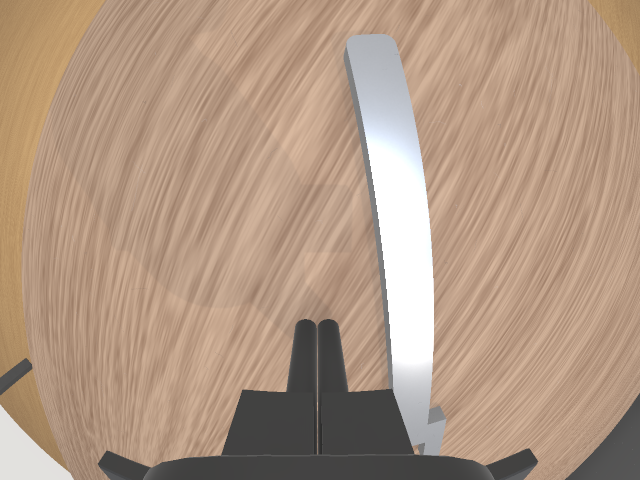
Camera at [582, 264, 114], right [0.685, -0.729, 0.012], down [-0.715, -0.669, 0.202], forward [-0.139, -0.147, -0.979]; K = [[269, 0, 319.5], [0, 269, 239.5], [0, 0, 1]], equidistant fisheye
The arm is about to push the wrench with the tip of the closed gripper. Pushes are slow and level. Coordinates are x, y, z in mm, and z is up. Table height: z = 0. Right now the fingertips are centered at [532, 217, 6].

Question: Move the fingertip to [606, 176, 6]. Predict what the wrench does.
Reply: It slides, and turns clockwise by about 25° (seen from above).

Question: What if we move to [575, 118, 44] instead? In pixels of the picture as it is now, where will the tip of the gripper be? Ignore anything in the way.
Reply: [517, 412]
